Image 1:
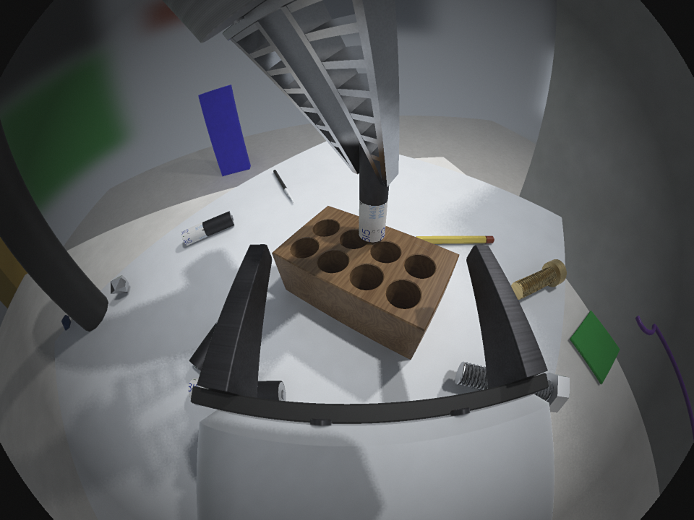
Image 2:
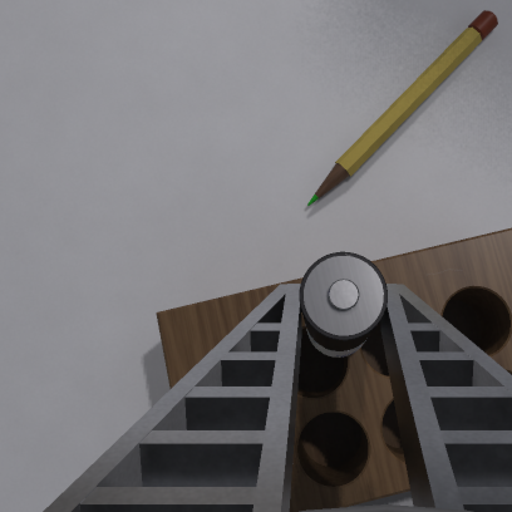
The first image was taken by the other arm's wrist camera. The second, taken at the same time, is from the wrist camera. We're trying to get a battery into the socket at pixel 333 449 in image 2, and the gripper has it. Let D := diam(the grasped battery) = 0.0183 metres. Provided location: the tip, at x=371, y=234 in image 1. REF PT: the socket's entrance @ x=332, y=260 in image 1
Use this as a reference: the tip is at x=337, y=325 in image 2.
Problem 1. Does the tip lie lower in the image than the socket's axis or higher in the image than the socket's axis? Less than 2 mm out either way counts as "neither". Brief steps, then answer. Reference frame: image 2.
Tip at x=337, y=325, socket at x=333, y=449
Gap along the axis ≈ 1.9 mm
Pushed straight in, it lands at x=337, y=326
Its miss has a component of 122.8 px toward the top of the picture
Scale that way ≈ 3.52 px/mm
Offset = 122.8 / 3.52 = 34.9 mm
Answer: higher
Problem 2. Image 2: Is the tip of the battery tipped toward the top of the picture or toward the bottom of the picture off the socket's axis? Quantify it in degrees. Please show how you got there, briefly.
Tip at x=337, y=325
50 mm back along its center line: x=341, y=304
If it were straight, that would be at x=342, y=314
The difference has a component of 9.7 px toward the top of the picture
At about 4.46 px/mm, that's 9.7 / 4.46 = 2.2 mm
Its rear end leans asin(2.2 / 50) = 3° that way, so its tip points toward the bottom of the picture
Answer: 3° down
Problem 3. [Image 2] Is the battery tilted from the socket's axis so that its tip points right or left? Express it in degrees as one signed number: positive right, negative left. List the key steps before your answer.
Tip at x=337, y=325
50 mm back along its center line: x=341, y=304
If it were straight, that would be at x=342, y=314
The difference has a component of 0.3 px left
At about 4.43 px/mm, that's 0.3 / 4.43 = 0.1 mm
Its rear end leans asin(0.1 / 50) = 0° that way
Answer: 0
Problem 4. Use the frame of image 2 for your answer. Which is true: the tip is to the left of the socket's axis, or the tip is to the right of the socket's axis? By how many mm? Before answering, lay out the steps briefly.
Tip at x=337, y=325, socket at x=333, y=449
Gap along the axis ≈ 1.9 mm
Pushed straight in, it lands at x=337, y=326
Its miss has a component of 5.1 px right
Scale that way ≈ 3.41 px/mm
Offset = 5.1 / 3.41 = 1.5 mm
Answer: 1.5 mm right
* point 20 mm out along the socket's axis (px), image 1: x=329, y=237
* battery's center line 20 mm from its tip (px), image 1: x=373, y=210
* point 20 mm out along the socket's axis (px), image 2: x=334, y=458
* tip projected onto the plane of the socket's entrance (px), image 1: x=371, y=236
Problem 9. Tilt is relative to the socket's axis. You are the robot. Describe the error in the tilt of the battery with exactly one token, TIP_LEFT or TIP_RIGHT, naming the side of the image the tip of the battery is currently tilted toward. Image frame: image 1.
TIP_LEFT
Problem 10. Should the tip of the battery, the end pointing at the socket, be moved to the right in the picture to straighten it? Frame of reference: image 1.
Yes
